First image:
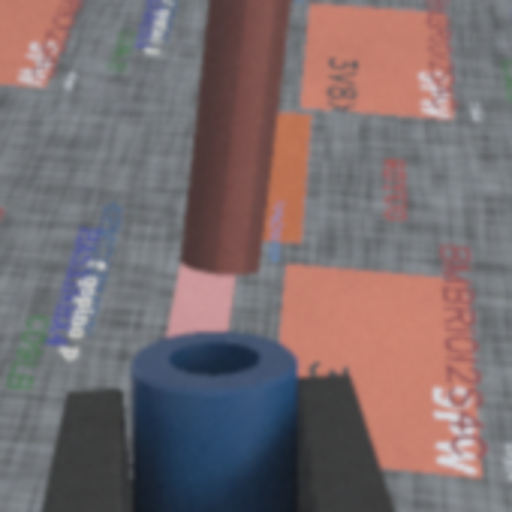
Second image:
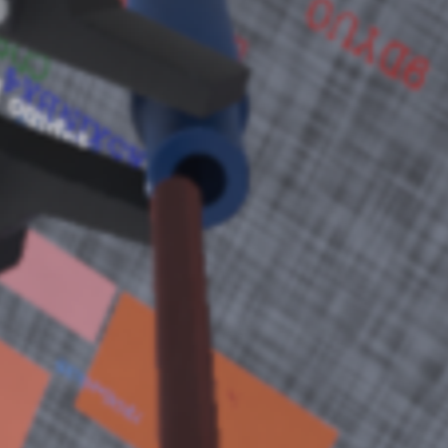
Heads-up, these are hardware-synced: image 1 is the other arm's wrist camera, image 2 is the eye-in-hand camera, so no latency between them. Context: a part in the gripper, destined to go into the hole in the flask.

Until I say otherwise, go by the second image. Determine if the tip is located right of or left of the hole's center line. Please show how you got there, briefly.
Tip at (176, 200), hole at (198, 180)
Gap along the axis ≈ 9.9 mm
Pushed straight in, it lands at (174, 177)
Its miss has a component of 24.3 px left
Scale that way ≈ 6.82 px/mm
Offset = 24.3 / 6.82 = 3.6 mm
Answer: left

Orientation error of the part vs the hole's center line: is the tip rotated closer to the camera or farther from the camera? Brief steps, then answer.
If it were straight, the part would be seen about 20° from end-on
It's seen about 27° from end-on
Its tail end leans 27 - 20 = 7° farther from the camera, so its tip points closer to the camera
Answer: closer

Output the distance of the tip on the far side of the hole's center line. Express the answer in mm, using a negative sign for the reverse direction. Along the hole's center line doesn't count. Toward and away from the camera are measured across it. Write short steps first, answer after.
The second image: tip at (176, 200), hole at (198, 180)
The first image: tip at (219, 264), hole at (214, 358)
Let g be the gap along the axis, d the offset away from the second image's camera, and s the offset to the right in the second image
s ≈ -3.6 mm
In the second image it looks 2.2 mm out along the axis: 0.33 g + 0.95 d + 0.02 s = 2.2
In the first image it looks 7.9 mm out along the axis: 0.93 g + 0.14 d + 0.33 s = 7.9
Solving: g = 9.9 mm, d = -1.1 mm
Answer: -1.1

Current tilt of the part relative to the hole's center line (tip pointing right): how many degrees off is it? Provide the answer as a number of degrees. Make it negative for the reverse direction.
1

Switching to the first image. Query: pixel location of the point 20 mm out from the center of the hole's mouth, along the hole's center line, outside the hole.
(213, 141)

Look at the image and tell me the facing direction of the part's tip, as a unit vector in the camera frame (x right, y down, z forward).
[-0.11, 0.99, 0.10]

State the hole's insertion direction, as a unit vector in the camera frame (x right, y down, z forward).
[0.00, 0.99, 0.14]

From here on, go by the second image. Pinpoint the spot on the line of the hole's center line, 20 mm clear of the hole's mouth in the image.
(205, 230)

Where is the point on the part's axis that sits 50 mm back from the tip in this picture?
(186, 398)

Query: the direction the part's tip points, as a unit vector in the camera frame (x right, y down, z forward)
[-0.06, -0.66, 0.74]

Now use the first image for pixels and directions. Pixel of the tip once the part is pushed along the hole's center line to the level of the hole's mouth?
(220, 373)
